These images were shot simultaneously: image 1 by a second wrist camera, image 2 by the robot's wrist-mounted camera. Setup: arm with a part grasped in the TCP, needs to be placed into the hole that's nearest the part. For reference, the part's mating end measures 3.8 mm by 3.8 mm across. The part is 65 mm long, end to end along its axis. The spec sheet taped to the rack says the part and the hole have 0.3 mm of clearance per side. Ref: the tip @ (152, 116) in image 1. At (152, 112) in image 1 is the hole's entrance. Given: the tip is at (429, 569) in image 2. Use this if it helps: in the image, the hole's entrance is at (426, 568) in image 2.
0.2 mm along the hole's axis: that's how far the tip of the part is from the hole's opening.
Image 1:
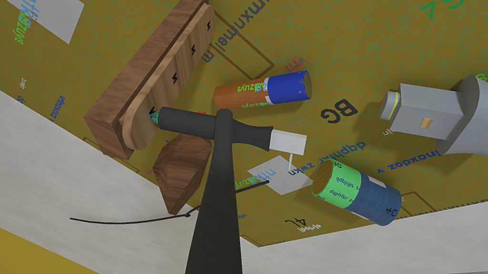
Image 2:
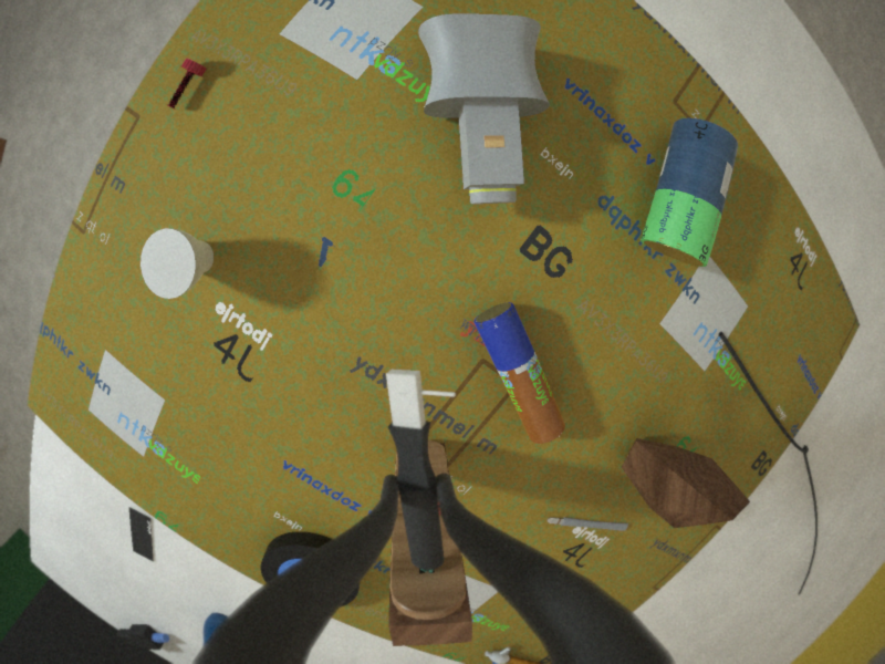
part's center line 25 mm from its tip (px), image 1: (207, 126)
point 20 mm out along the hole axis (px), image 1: (196, 122)
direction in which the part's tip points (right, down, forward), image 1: [-0.96, -0.19, 0.21]
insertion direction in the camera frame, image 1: [-0.96, -0.21, 0.16]
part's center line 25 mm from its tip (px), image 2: (420, 509)
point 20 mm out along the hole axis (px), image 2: (423, 520)
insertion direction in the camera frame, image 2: [0.03, 0.97, 0.26]
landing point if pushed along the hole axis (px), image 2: (429, 570)
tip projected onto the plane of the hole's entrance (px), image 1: (151, 115)
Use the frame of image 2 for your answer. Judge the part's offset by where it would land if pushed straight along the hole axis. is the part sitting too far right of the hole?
yes
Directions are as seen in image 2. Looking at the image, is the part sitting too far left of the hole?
No
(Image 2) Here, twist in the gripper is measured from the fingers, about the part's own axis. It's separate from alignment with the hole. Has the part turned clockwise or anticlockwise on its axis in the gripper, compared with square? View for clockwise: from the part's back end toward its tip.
clockwise
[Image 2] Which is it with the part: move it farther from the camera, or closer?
Move it farther from the camera, 1 mm.
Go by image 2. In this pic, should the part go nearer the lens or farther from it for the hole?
Farther
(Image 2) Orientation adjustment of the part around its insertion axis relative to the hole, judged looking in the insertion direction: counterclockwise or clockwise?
counterclockwise
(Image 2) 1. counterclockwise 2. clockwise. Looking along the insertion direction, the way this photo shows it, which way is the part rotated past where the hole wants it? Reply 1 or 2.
2
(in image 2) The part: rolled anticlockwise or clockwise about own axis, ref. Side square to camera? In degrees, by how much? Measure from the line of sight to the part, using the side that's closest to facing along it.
Unclear from this view: probably between 32° clockwise and 2° clockwise. I'd look again from closer, or from another side.
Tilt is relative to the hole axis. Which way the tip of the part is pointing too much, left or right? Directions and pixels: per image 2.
It points too much to the right.
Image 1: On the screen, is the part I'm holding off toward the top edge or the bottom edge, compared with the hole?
bottom
